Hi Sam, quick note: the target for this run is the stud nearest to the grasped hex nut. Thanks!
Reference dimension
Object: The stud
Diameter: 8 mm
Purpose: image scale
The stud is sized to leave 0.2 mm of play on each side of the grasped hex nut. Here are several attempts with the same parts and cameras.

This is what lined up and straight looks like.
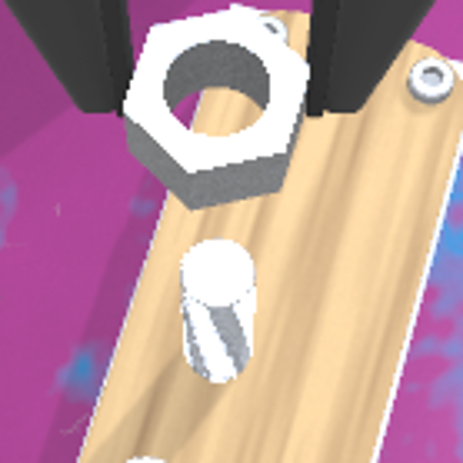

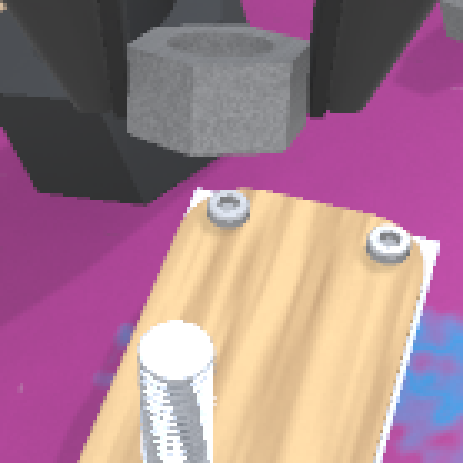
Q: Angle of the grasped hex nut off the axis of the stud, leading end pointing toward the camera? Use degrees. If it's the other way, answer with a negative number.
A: 25
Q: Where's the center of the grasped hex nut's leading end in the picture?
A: [217, 131]
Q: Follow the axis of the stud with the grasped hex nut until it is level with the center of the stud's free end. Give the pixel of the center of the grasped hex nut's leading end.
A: [212, 367]
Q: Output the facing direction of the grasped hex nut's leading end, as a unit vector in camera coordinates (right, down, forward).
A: [-0.04, 0.86, 0.51]

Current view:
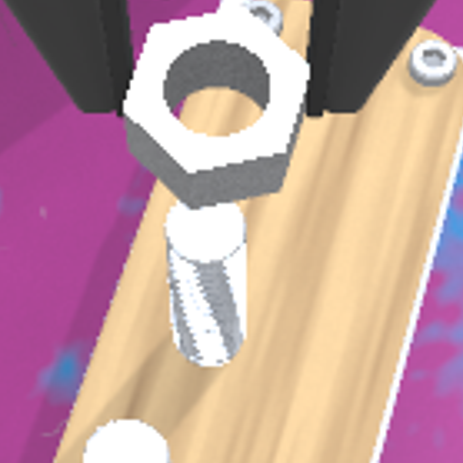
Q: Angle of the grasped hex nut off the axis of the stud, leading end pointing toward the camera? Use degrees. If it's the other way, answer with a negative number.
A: -5
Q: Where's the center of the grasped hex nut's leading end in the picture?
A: [217, 133]
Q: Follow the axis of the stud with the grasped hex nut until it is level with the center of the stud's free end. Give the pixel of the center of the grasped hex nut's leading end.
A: [218, 243]
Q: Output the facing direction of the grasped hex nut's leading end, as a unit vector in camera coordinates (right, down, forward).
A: [0.00, 0.27, 0.96]
